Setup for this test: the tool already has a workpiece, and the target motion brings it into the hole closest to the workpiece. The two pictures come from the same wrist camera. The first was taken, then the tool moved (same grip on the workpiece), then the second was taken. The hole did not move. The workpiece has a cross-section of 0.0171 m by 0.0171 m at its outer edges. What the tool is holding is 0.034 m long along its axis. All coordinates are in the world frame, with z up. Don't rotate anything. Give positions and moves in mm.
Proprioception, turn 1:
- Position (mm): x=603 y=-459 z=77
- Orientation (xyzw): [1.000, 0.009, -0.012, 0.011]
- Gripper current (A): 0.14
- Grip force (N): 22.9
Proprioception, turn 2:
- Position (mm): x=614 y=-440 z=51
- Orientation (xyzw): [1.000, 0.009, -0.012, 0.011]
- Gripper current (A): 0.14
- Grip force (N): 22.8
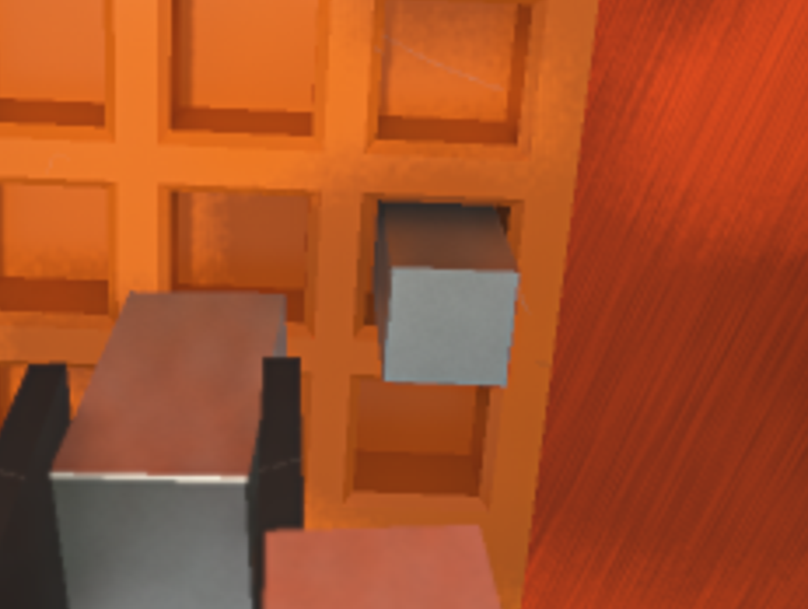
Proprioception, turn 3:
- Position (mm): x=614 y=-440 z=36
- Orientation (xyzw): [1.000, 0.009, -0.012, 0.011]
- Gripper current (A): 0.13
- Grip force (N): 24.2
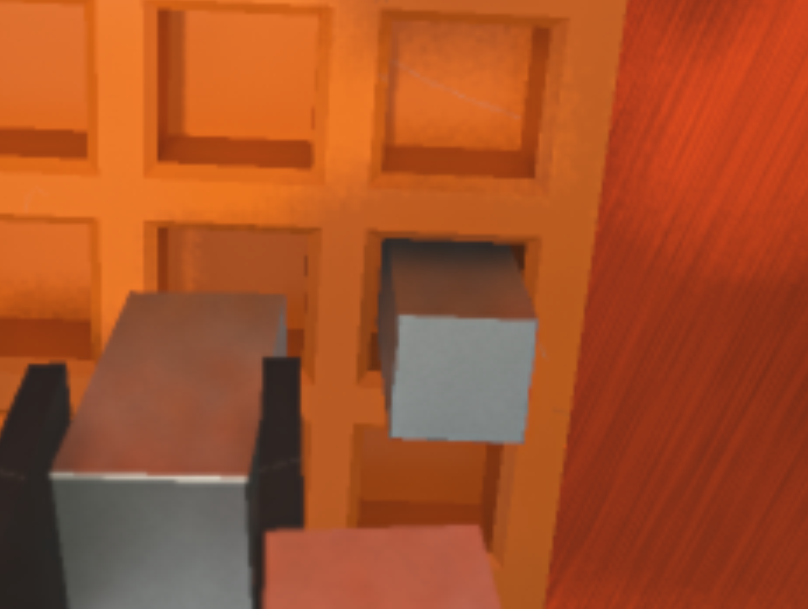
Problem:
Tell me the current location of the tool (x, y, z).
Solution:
x=614 y=-440 z=36
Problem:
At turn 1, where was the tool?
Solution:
x=603 y=-459 z=77
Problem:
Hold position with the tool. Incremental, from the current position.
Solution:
x=0 y=0 z=0
